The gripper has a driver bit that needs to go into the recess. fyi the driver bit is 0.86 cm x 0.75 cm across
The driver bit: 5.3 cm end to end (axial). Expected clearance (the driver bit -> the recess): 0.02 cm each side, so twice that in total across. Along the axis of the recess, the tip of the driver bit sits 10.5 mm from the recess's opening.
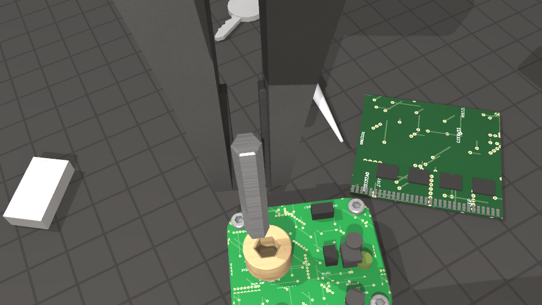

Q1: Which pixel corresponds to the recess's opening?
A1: (267, 246)
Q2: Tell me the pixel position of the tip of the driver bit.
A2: (257, 229)
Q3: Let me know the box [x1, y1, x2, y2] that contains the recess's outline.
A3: [255, 235, 278, 256]
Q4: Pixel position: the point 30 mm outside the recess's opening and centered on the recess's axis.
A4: (261, 205)
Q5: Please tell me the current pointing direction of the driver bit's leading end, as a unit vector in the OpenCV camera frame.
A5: [0.04, 0.56, 0.83]
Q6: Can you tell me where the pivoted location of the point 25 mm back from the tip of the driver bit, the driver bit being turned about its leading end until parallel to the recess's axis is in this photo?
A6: (251, 192)
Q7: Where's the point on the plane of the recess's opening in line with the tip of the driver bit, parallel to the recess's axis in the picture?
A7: (259, 242)
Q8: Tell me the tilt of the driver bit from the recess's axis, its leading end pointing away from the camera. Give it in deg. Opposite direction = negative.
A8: +1
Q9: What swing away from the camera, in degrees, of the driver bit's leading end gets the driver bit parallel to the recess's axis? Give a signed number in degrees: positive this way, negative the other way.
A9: -1
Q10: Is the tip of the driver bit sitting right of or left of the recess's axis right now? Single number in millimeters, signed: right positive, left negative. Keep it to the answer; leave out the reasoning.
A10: -3
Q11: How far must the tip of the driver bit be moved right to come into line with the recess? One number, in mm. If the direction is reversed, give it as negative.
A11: +3
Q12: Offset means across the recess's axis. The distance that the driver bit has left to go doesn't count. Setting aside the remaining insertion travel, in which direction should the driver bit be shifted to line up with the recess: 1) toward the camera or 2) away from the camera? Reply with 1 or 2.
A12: 1
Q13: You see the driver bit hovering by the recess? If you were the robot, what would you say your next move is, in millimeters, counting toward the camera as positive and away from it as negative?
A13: +2 mm
